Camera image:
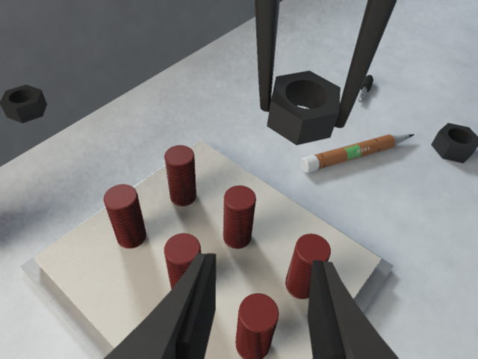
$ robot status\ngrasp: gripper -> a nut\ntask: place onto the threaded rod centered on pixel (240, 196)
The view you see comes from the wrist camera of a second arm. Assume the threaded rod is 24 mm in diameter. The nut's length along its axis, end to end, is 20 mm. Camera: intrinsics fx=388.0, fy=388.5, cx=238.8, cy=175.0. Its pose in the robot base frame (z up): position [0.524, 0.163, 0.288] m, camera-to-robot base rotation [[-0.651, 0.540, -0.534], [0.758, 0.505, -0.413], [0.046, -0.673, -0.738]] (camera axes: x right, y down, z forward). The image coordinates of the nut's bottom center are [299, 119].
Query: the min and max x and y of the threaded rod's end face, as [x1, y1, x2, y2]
[225, 185, 255, 208]
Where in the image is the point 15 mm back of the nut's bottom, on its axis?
[304, 101]
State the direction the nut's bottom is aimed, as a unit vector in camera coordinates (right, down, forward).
[-0.06, 0.61, 0.79]
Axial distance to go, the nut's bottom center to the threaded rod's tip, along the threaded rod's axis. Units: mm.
64.8 mm
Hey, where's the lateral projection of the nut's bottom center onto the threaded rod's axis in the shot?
[245, 127]
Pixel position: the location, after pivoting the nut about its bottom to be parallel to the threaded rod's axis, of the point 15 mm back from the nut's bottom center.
[304, 99]
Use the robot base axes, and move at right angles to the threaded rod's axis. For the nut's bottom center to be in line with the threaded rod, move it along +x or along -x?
+x
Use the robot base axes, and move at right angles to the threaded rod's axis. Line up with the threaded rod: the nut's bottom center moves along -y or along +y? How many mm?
-y, 19.4 mm
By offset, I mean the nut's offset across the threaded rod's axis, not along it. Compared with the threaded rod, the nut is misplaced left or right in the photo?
Right
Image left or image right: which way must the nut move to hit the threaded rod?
Image left
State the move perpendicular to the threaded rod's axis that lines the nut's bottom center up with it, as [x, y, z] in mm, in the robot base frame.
[29.2, -19.4, 0.0]
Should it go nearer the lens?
Yes
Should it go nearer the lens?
Yes
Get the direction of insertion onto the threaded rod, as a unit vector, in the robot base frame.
[0.00, 0.00, -1.00]
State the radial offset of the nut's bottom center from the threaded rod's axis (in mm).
35.0 mm
